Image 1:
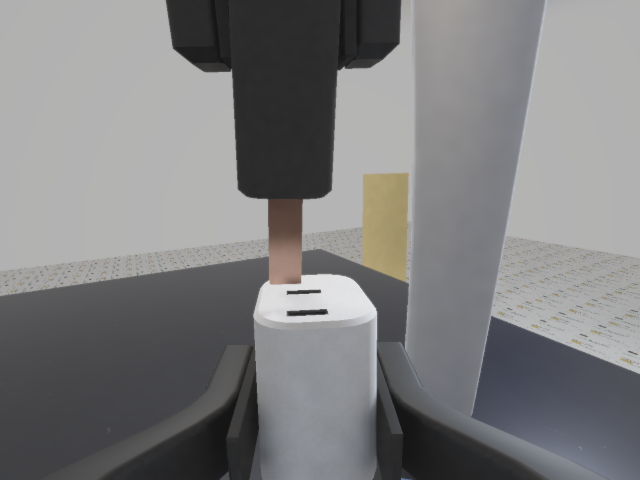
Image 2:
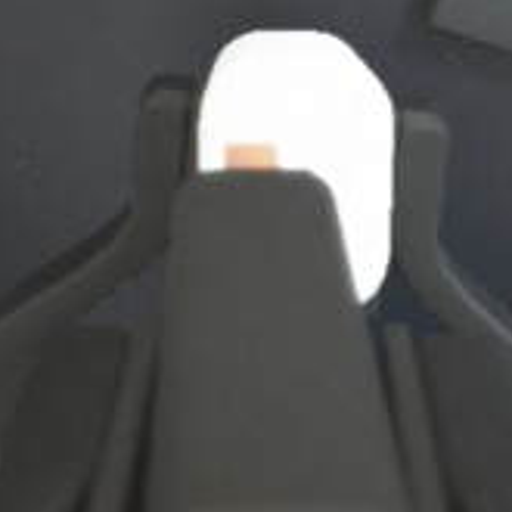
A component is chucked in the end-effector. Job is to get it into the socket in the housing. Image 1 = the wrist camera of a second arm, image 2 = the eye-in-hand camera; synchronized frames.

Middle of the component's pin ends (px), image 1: x=285, y=269
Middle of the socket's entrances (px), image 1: x=305, y=301
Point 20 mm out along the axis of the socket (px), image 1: x=302, y=203
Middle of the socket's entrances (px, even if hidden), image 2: x=280, y=228
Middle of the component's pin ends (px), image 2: x=249, y=194
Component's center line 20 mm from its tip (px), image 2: x=254, y=283
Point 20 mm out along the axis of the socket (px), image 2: x=285, y=280
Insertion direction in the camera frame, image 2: [-0.02, -0.07, 1.00]
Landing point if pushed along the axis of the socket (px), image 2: x=249, y=184
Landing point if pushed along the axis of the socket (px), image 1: x=286, y=293

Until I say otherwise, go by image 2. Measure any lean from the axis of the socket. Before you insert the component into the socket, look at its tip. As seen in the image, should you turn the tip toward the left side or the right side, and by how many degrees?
The right side, 2 degrees

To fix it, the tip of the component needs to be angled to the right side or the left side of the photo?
It needs to be angled to the right side.

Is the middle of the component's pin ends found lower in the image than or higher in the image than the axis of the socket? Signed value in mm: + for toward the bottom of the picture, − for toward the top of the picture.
-5.6

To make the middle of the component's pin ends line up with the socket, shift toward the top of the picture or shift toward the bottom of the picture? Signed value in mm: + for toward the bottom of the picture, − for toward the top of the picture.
+5.6

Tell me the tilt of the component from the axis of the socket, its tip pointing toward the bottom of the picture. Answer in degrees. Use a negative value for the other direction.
-13

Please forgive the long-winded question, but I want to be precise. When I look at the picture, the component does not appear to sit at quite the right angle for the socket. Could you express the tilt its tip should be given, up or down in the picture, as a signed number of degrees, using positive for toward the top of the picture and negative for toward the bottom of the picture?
-13°
